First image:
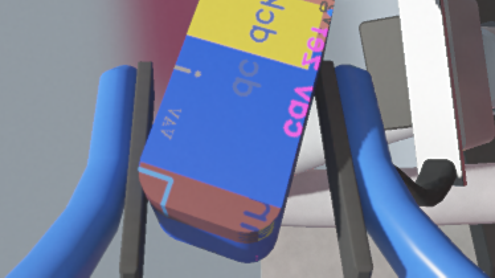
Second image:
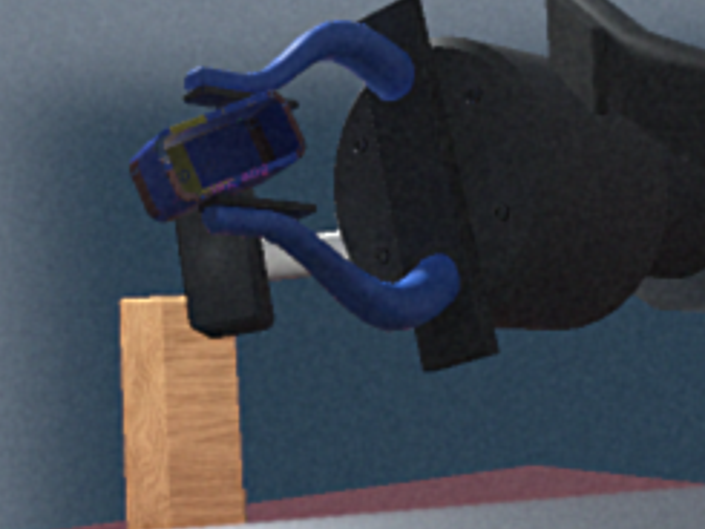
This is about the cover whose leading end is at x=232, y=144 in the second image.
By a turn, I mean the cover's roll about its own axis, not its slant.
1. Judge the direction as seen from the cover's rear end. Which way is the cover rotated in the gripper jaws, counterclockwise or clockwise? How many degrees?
clockwise, 19°
